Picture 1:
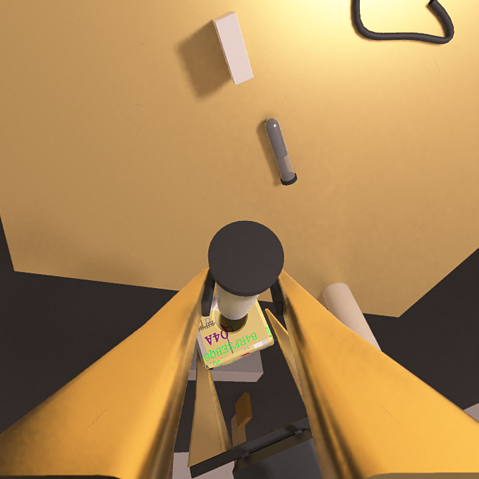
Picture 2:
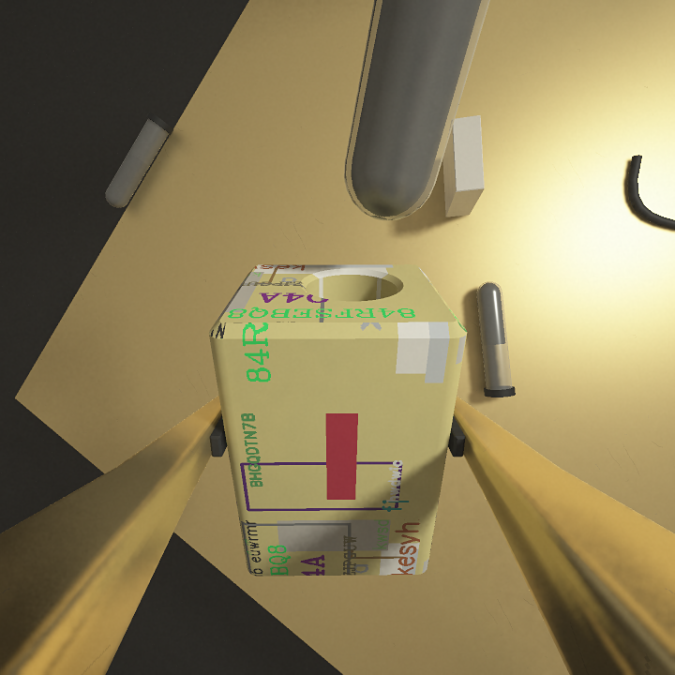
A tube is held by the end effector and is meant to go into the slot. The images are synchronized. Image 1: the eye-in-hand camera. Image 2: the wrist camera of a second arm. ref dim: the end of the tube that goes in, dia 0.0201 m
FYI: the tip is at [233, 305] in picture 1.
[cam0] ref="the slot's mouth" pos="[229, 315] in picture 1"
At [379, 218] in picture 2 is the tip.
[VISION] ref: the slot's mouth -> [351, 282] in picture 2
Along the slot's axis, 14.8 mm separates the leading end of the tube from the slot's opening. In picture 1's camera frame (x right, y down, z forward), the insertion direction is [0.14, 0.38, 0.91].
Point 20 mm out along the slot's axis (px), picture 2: [353, 194]
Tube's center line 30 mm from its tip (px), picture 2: [417, 59]

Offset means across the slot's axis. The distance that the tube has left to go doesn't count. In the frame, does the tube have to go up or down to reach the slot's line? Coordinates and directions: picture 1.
It has to go down in the frame.

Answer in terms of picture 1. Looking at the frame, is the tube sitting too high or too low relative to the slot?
Too high
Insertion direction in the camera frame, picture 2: [0.00, 0.90, 0.44]
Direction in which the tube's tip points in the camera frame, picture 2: [-0.19, 0.85, 0.49]
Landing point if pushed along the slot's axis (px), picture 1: [236, 308]
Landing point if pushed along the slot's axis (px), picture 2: [376, 280]
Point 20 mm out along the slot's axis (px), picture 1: [224, 310]
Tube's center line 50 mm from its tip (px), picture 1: [238, 287]

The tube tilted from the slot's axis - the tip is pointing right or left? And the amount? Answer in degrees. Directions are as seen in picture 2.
Left, 11°
